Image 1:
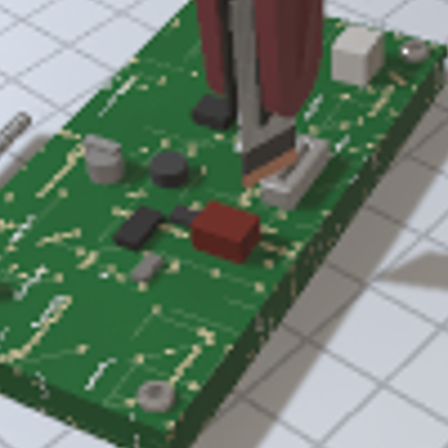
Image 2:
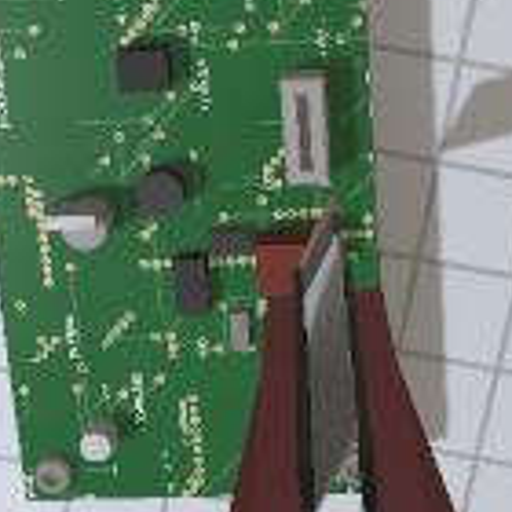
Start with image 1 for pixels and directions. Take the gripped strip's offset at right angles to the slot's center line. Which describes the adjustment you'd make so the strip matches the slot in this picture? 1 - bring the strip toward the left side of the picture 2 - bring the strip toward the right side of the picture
2

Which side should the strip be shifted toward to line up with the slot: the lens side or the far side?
the far side

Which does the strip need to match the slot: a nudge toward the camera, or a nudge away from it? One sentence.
It needs a nudge away from the camera.

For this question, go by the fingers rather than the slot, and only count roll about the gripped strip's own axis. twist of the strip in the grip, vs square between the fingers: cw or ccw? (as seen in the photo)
cw

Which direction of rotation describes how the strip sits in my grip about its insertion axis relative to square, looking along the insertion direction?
Clockwise

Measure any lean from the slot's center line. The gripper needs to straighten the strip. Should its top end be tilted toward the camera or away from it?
away

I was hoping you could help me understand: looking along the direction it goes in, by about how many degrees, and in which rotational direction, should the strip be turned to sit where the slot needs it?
26.8° counterclockwise
